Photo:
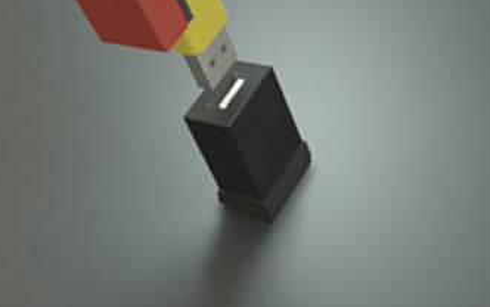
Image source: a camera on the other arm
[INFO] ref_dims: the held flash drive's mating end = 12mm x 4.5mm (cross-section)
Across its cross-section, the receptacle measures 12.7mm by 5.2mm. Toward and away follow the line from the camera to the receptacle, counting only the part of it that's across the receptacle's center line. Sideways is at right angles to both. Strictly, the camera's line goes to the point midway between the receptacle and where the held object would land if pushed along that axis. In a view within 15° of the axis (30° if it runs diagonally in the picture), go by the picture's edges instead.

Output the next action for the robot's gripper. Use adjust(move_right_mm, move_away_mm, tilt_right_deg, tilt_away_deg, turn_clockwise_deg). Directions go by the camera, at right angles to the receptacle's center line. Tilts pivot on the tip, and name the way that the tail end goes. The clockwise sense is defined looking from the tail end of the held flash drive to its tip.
adjust(0.2, 0.1, 0, 0, 0)
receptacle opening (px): [227, 90]
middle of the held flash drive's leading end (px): [218, 72]
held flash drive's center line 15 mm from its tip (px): [196, 24]
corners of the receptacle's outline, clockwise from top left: [231, 71], [249, 74], [222, 110], [205, 106]
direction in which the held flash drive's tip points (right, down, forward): [0.24, 0.66, 0.71]
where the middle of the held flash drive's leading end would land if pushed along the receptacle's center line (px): [226, 90]
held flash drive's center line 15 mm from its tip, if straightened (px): [196, 24]
